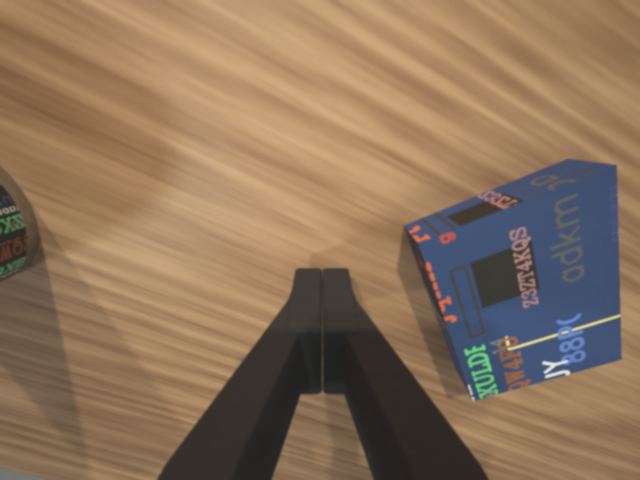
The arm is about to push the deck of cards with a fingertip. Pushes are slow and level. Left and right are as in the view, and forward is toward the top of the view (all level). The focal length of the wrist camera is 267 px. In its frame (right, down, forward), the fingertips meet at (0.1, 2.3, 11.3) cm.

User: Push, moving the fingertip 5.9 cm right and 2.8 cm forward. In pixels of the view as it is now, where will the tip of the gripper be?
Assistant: (477, 232)

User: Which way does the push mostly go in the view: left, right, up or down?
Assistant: right

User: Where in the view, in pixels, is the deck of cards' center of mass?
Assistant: (514, 293)

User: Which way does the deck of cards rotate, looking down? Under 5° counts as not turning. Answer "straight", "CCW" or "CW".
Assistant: CW

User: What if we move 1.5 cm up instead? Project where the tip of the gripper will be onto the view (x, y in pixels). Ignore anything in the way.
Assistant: (322, 318)

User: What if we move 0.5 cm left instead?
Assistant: (310, 294)
